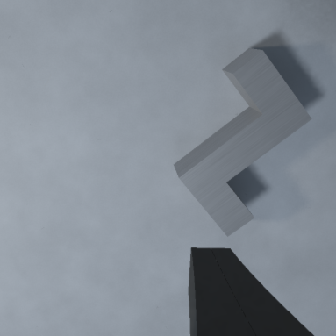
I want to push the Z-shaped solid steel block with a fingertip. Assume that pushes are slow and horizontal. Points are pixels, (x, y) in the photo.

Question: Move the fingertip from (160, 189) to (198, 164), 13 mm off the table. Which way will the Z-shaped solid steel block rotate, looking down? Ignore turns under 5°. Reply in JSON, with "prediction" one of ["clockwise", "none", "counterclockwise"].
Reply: {"prediction": "none"}

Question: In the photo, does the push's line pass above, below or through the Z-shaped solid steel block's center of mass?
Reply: Through it

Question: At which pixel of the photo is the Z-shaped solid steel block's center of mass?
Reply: (238, 143)

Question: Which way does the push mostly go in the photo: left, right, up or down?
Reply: right
